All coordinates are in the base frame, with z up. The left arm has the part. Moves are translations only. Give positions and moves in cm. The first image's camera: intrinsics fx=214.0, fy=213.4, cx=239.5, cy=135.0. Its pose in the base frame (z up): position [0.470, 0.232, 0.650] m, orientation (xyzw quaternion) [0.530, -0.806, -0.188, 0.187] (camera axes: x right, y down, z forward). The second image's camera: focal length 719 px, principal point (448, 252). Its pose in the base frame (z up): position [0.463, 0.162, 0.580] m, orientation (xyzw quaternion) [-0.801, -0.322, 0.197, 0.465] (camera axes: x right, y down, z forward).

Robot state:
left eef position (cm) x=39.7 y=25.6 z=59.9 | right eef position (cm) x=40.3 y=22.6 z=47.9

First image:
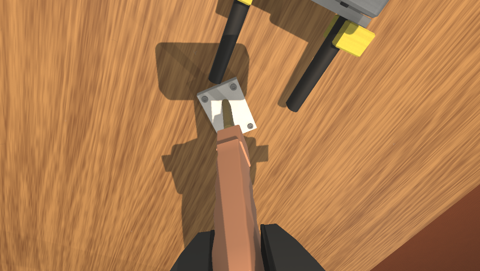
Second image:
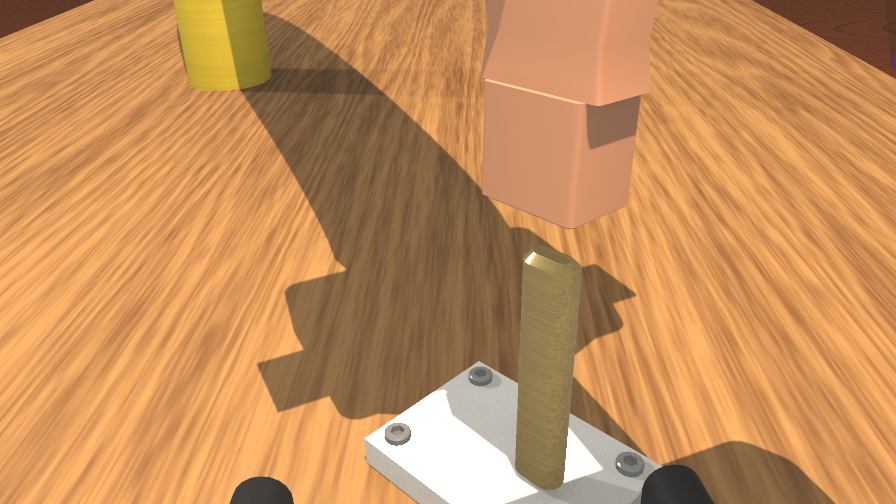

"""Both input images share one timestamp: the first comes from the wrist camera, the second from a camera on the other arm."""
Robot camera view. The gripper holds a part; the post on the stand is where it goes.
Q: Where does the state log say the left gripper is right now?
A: x=39.7 y=25.6 z=59.9
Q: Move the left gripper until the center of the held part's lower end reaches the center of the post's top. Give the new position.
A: x=39.7 y=25.7 z=58.8
